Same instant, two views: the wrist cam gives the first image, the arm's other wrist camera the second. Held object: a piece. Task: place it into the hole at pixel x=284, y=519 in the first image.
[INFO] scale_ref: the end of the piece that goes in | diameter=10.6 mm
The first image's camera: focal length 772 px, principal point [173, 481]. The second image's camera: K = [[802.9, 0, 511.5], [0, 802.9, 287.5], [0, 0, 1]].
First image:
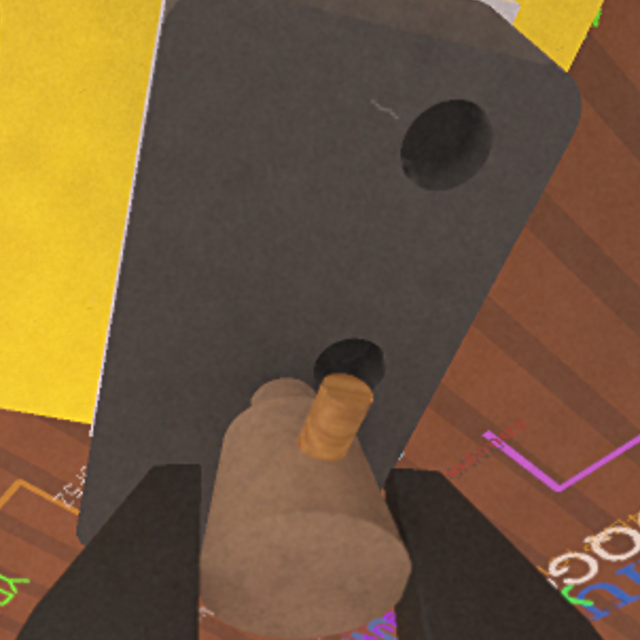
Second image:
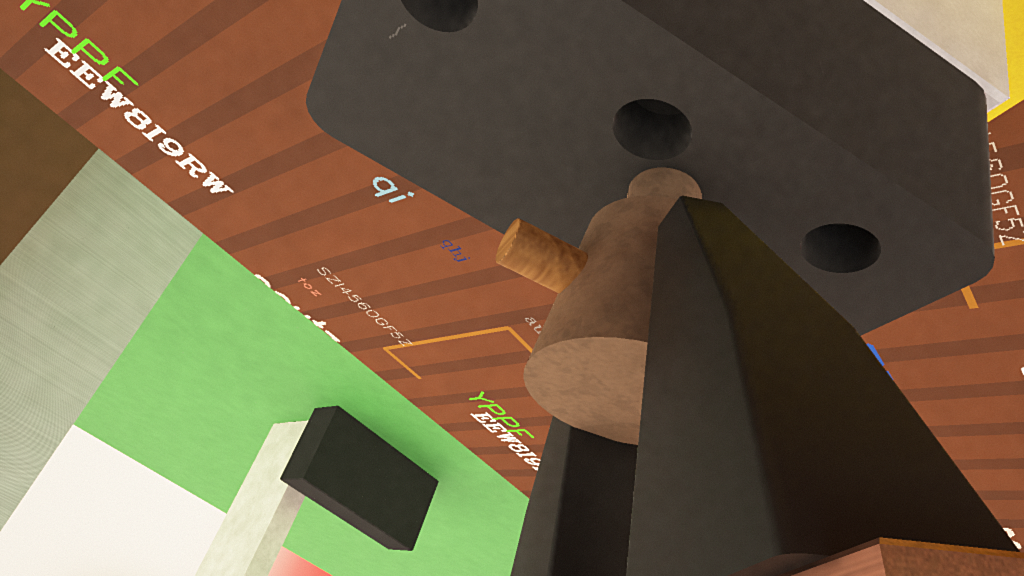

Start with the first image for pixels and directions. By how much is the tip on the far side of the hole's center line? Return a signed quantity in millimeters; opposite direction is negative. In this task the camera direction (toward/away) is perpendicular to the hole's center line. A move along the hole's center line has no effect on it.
-26.6
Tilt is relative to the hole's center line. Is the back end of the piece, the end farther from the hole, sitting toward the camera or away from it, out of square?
Away from it
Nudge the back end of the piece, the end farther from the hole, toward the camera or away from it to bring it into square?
Toward the camera
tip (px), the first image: [283, 403]
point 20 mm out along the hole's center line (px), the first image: [293, 608]
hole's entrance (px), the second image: [839, 249]
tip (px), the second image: [665, 191]
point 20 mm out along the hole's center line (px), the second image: [829, 363]
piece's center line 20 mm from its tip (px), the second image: [645, 302]
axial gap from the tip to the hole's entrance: 0.5 mm
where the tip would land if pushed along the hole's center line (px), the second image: [665, 189]
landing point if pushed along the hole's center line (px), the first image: [283, 401]
